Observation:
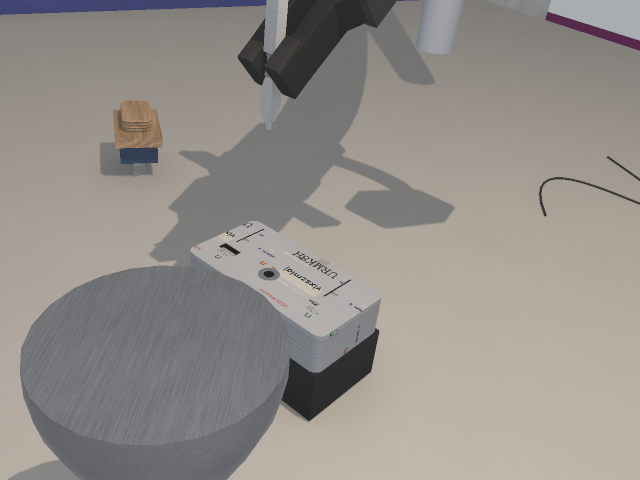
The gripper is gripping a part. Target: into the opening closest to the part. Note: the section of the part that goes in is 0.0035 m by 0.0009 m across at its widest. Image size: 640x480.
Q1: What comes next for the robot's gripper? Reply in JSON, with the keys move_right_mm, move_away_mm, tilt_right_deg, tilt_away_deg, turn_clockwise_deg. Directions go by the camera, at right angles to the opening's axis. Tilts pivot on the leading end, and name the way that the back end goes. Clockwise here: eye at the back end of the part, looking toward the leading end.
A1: {"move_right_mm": 0.0, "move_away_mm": 0.0, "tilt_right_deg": 0, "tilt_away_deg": 0, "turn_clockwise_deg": 0}
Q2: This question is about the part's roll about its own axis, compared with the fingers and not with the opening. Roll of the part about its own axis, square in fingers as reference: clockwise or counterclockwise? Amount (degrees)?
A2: Unclear from this view: somewhere between 51 degrees clockwise and 18 degrees counterclockwise. A closer look or another angle would help.
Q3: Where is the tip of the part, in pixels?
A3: [268, 129]
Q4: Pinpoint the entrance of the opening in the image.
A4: [261, 234]
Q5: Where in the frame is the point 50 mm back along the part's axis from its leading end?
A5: [275, 32]
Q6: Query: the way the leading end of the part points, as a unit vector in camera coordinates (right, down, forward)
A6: [-0.10, 0.84, 0.53]
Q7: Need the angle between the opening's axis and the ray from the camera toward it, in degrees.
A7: 58 degrees
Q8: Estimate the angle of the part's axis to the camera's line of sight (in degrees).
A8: 67 degrees
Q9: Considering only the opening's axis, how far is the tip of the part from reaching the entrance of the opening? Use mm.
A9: 66 mm
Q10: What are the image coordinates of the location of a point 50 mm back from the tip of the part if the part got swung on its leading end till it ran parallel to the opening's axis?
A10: [275, 32]
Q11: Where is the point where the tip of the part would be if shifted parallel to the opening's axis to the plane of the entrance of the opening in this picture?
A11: [261, 234]
